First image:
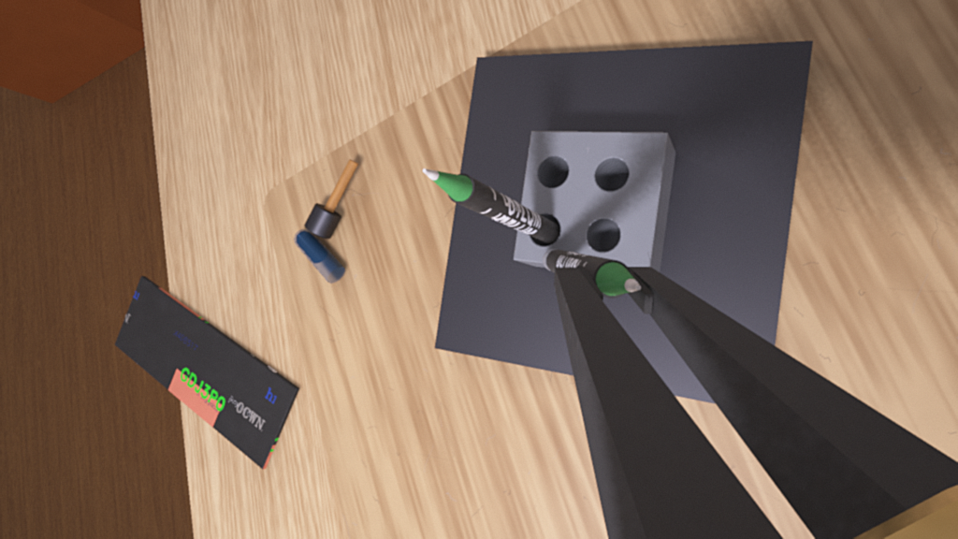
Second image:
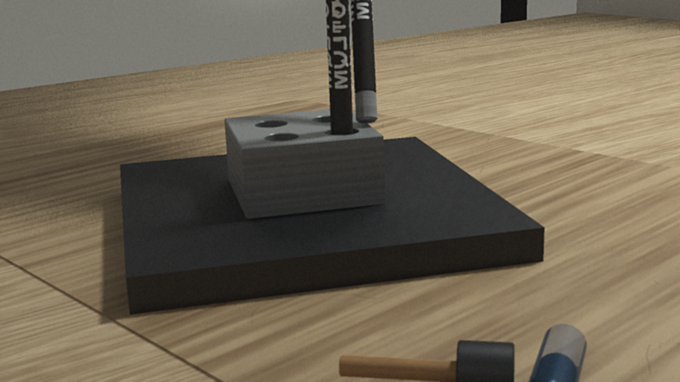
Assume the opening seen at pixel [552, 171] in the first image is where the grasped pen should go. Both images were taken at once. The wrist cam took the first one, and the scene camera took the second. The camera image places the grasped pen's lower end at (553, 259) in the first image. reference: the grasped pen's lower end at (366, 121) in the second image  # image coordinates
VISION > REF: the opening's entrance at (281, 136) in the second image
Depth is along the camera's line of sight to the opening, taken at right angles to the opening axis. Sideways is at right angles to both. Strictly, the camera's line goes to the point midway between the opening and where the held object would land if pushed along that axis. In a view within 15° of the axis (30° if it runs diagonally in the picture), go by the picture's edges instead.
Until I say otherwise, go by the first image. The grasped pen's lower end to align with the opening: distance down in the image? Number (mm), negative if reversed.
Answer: -30.8
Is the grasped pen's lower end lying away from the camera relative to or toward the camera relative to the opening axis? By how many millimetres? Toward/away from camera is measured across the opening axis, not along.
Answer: Toward, 20.7 mm
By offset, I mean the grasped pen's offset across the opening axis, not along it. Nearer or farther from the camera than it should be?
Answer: nearer
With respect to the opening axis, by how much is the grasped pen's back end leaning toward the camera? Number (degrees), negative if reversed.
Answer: +26
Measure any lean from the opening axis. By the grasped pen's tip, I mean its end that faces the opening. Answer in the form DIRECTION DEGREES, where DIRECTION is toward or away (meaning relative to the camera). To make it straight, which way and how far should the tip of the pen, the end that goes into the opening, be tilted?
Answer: toward 26
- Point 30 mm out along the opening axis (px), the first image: (528, 152)
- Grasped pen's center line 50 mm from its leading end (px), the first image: (573, 266)
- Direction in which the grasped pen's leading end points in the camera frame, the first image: [0.00, -0.06, 1.00]
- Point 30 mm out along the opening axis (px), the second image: (277, 61)
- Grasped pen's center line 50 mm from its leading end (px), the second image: (361, 5)
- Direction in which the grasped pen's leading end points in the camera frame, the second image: [0.04, 0.98, -0.17]
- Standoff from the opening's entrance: 1.7 mm
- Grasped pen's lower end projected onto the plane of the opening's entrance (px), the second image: (366, 125)
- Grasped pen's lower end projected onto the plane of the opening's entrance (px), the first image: (554, 260)
